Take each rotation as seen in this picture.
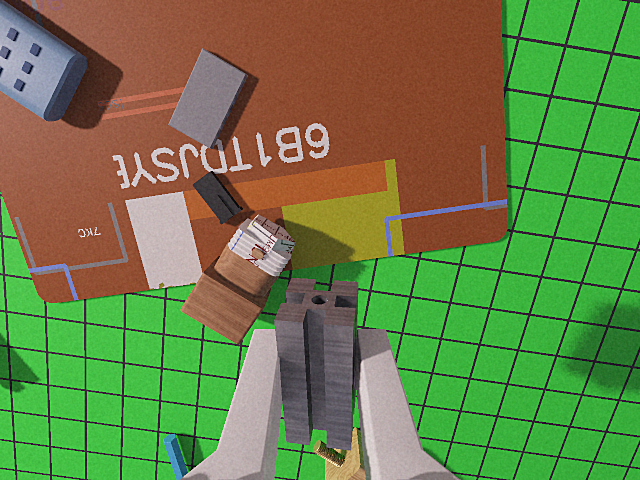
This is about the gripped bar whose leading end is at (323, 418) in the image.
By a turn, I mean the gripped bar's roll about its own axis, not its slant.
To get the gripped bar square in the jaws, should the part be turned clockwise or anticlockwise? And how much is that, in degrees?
anticlockwise, 8.8°
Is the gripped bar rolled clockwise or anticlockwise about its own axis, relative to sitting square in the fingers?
clockwise
